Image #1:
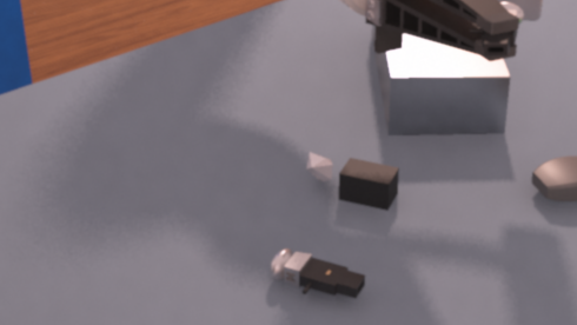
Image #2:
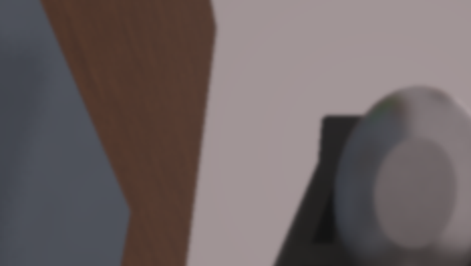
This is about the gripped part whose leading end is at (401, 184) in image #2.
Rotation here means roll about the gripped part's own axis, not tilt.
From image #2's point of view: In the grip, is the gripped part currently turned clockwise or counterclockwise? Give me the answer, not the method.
Clockwise
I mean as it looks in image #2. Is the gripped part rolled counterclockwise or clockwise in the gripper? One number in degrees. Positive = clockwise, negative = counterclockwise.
7
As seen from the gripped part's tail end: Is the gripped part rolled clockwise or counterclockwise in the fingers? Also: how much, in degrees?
Clockwise, 7°
